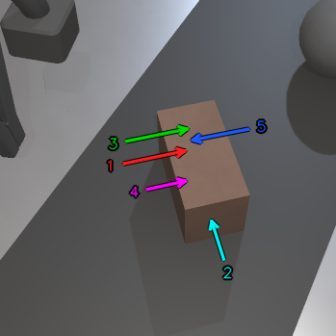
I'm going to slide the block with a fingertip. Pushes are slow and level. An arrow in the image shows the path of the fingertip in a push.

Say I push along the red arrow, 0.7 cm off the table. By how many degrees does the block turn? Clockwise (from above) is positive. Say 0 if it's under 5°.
25
